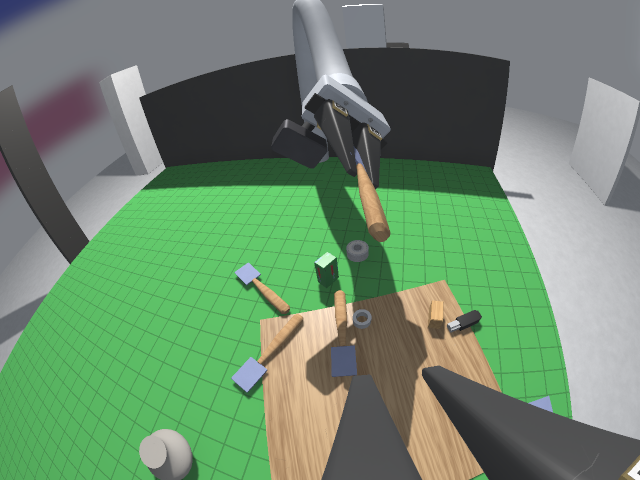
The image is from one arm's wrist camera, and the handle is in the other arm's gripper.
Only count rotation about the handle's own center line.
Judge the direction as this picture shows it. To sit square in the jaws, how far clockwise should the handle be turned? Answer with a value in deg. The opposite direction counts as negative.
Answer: -16

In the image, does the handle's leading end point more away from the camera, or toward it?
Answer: toward

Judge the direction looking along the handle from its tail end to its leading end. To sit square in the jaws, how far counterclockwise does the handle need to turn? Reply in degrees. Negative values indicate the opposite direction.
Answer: -16
